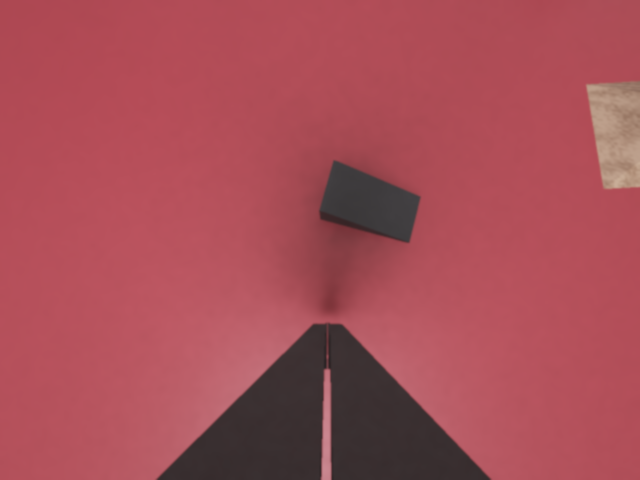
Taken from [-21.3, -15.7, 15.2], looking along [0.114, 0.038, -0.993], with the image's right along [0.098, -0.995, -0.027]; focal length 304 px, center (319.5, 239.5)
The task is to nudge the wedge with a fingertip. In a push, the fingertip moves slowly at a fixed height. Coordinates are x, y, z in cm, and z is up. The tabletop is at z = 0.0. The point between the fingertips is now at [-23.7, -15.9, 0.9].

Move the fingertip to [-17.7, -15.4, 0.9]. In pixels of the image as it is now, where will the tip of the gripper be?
[327, 198]

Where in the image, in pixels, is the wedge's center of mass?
[360, 202]

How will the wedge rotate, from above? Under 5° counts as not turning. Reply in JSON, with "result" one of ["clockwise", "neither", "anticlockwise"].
{"result": "clockwise"}

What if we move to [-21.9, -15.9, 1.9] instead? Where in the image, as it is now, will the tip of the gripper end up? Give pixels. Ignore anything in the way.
[331, 289]
